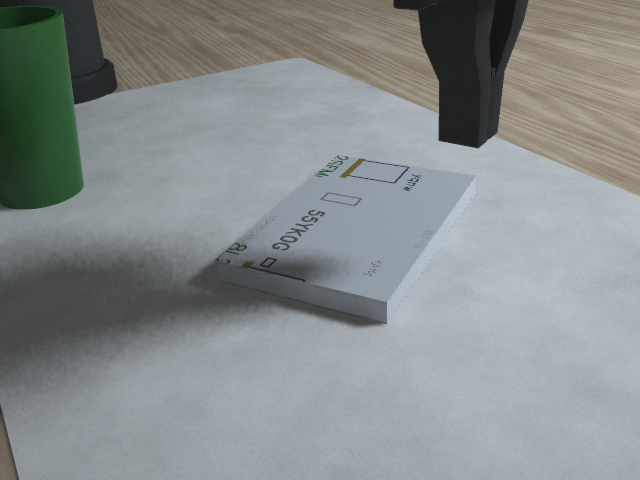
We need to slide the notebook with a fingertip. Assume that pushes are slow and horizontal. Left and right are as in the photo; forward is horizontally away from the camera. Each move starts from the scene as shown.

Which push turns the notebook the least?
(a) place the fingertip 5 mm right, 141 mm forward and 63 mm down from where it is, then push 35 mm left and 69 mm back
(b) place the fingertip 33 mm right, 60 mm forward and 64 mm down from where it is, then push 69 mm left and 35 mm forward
(a)

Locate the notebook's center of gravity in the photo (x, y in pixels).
(358, 223)
